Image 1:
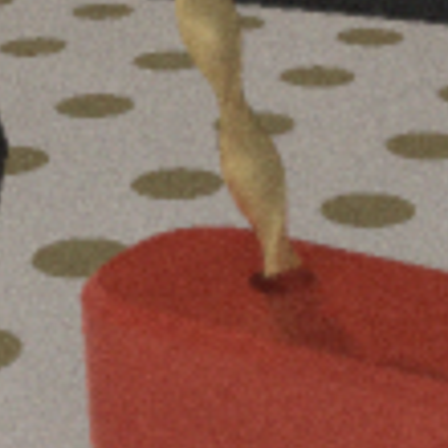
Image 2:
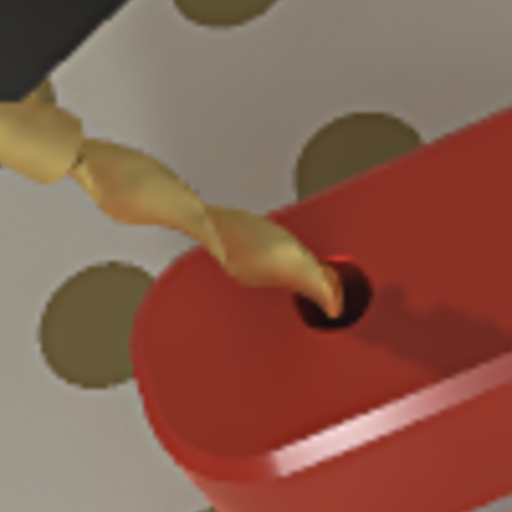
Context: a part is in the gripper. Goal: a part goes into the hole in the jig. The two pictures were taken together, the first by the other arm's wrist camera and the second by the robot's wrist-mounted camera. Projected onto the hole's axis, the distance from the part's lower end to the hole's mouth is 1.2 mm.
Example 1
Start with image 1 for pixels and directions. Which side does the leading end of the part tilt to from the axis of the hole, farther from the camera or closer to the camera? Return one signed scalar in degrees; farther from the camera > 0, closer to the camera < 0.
-21

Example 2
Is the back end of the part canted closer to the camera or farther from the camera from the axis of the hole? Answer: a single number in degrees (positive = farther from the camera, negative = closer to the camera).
21

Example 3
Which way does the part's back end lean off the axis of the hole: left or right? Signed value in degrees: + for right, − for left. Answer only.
-17

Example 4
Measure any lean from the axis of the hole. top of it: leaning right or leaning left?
left

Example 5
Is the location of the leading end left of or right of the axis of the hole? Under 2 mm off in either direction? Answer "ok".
ok
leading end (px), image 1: (283, 270)
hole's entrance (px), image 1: (285, 280)
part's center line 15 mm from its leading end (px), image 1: (240, 127)
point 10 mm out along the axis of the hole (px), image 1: (285, 187)
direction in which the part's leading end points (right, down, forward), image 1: [0.29, 0.96, 0.05]
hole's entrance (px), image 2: (332, 294)
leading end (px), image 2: (329, 291)
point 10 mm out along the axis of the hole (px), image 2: (309, 248)
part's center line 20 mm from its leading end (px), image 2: (182, 214)
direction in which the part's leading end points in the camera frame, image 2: [0.78, 0.39, 0.49]
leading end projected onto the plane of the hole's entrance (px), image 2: (332, 296)
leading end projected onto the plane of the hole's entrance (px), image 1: (283, 280)
